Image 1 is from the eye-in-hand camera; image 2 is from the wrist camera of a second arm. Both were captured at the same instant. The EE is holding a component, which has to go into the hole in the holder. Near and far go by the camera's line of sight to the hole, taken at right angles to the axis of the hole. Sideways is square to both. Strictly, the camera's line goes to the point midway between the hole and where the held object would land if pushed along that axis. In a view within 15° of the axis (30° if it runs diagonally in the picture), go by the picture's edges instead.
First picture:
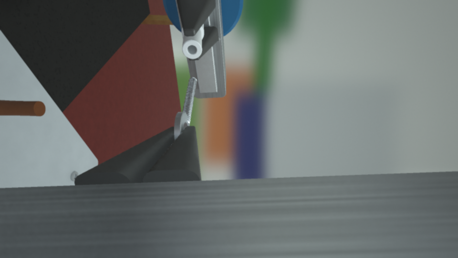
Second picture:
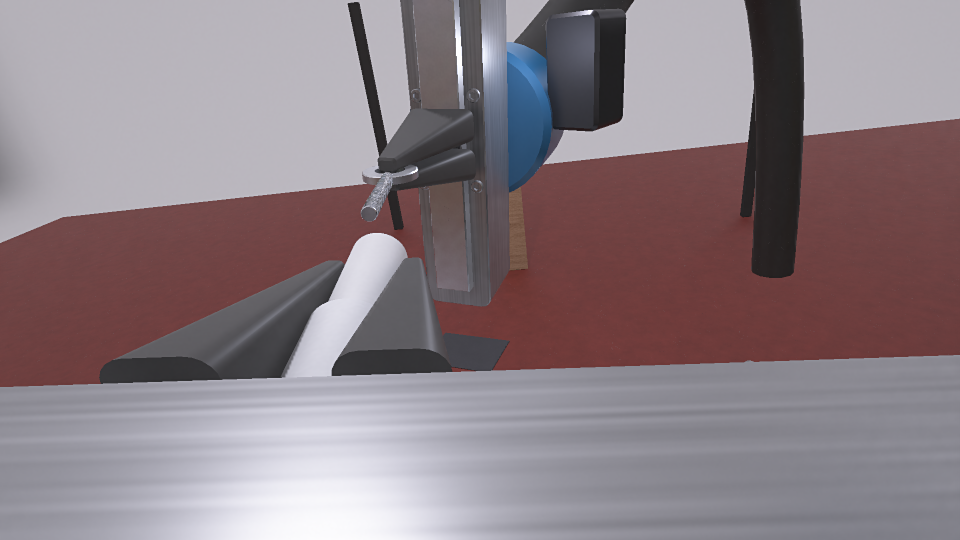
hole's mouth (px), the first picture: (192, 50)
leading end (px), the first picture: (192, 80)
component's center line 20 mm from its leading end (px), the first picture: (188, 105)
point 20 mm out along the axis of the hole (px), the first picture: (191, 67)
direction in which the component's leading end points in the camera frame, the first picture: [-0.01, -0.70, 0.71]
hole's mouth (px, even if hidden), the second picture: (380, 256)
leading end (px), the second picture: (368, 214)
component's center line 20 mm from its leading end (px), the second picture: (381, 189)
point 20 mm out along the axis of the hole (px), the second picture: (395, 214)
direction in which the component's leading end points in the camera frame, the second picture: [0.04, 0.43, -0.90]
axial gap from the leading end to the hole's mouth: 20.9 mm
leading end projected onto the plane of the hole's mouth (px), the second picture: (348, 258)
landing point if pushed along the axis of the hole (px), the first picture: (193, 60)

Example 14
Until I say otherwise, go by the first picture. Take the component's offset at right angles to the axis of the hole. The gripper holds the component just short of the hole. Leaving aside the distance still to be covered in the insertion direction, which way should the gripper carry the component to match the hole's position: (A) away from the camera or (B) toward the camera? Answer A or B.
B

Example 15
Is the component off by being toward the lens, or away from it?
Away from the lens, 6.2 mm.

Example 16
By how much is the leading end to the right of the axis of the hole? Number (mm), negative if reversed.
+1.1

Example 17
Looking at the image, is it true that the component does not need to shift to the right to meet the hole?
Yes

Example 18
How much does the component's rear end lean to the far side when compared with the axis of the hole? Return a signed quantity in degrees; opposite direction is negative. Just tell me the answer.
+3

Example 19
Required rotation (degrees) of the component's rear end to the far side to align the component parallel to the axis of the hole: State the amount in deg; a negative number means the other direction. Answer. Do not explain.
-3

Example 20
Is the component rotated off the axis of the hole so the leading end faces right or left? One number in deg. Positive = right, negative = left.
+5

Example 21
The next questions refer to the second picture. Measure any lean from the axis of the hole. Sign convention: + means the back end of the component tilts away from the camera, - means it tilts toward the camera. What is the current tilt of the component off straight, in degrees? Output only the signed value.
+5

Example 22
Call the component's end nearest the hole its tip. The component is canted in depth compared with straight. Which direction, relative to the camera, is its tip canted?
Toward the camera
